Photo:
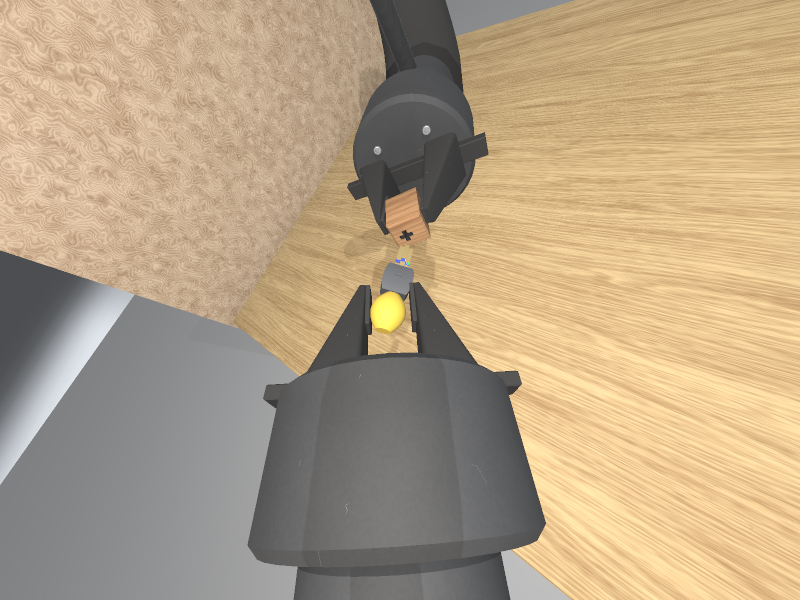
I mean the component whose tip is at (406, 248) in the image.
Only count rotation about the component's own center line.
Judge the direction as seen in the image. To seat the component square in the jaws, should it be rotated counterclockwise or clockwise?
Counterclockwise
